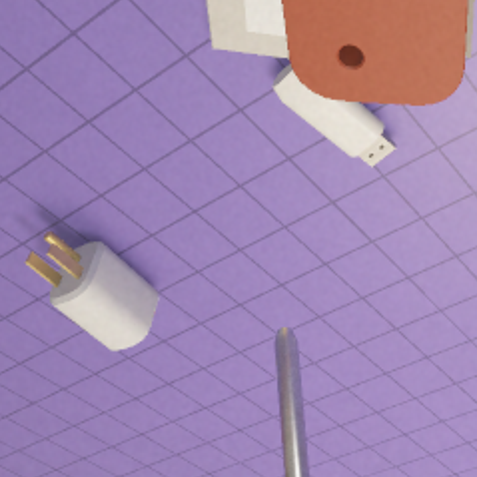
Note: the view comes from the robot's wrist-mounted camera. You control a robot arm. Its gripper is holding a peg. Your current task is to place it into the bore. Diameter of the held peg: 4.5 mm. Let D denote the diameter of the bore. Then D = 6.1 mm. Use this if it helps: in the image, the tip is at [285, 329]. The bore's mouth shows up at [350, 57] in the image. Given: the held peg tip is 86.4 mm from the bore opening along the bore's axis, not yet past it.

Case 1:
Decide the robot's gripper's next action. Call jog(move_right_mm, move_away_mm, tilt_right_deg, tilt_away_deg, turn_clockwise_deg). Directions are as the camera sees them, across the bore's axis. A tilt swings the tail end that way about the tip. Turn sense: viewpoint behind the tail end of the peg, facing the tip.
jog(3.2, -3.2, -14, -15, 0)
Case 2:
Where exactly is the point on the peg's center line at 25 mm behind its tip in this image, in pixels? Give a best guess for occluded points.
[295, 455]
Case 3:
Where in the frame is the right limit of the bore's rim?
[362, 60]
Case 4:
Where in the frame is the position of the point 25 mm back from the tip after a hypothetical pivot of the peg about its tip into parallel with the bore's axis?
[263, 440]
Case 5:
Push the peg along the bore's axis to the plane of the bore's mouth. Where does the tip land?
[336, 65]
